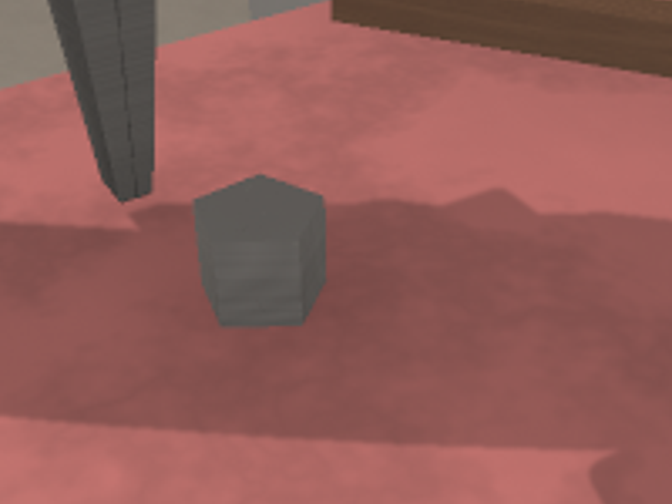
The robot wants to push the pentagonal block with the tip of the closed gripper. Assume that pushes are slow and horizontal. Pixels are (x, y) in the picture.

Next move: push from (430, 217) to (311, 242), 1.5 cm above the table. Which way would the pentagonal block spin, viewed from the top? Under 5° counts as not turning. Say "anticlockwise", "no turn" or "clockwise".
no turn
